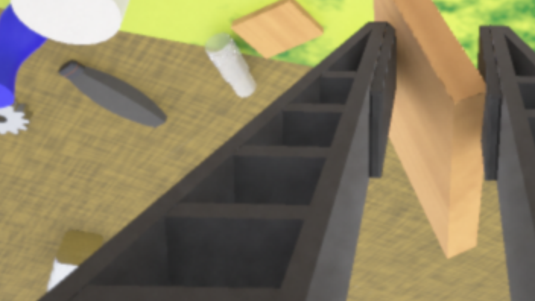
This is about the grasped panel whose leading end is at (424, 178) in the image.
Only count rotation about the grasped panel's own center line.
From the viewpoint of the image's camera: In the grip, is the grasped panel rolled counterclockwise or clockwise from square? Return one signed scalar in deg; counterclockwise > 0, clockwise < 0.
26
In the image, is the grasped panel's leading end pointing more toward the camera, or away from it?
away
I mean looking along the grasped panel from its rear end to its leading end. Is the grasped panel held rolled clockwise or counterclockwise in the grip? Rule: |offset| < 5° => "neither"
counterclockwise
